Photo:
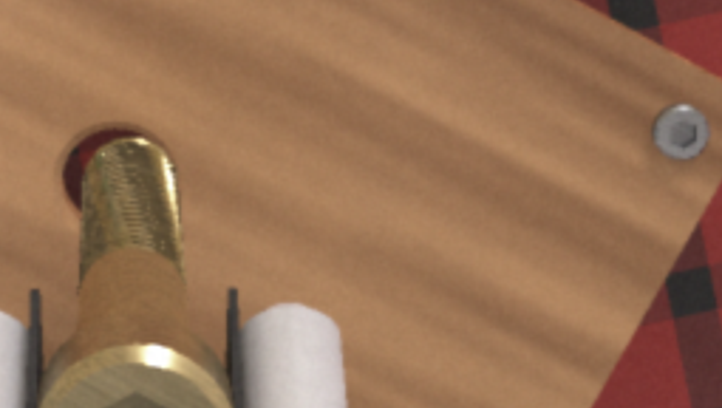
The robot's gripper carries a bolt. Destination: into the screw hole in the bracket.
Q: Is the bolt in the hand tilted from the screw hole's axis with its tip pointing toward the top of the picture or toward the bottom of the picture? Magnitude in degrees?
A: 3.0° up
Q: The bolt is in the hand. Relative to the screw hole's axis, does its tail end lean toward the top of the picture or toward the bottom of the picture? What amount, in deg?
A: 3.0° down
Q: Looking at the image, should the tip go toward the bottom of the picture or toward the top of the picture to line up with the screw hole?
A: down
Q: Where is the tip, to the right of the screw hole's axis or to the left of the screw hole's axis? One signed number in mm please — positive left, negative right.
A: -1.3
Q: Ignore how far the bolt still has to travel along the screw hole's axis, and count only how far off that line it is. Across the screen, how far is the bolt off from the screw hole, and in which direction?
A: 1.3 mm to the right
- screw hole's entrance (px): [115, 183]
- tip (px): [130, 181]
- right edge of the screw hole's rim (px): [169, 183]
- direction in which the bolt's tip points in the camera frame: [-0.01, -0.14, 0.99]
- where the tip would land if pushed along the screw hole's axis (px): [130, 153]
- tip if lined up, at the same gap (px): [114, 213]
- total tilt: 3.0°
